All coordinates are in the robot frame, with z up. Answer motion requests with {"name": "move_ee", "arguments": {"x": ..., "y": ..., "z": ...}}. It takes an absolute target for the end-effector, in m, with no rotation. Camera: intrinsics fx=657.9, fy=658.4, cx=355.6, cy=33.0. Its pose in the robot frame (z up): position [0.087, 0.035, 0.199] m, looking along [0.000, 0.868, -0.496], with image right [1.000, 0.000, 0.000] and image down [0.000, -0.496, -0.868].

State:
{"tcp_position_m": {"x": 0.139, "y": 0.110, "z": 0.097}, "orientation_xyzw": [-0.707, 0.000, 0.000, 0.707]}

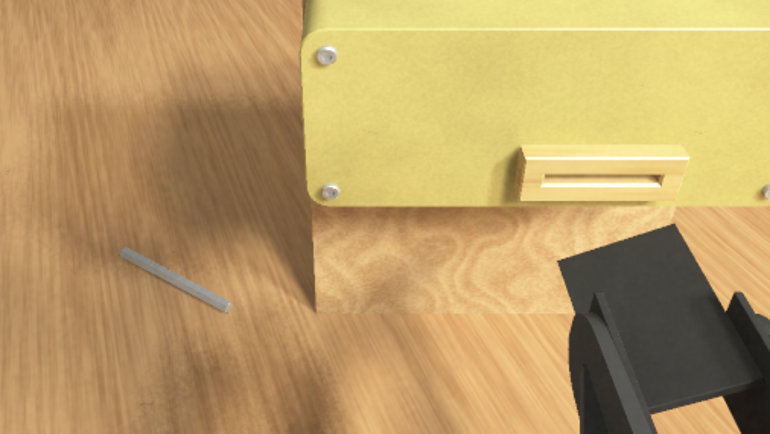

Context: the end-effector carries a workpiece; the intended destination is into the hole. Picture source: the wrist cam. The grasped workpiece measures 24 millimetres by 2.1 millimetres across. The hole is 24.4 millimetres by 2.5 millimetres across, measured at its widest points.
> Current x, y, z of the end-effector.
{"x": 0.139, "y": 0.110, "z": 0.097}
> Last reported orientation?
[-0.707, 0.000, 0.000, 0.707]
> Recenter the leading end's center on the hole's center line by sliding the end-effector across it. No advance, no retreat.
{"name": "move_ee", "arguments": {"x": 0.139, "y": 0.110, "z": 0.104}}
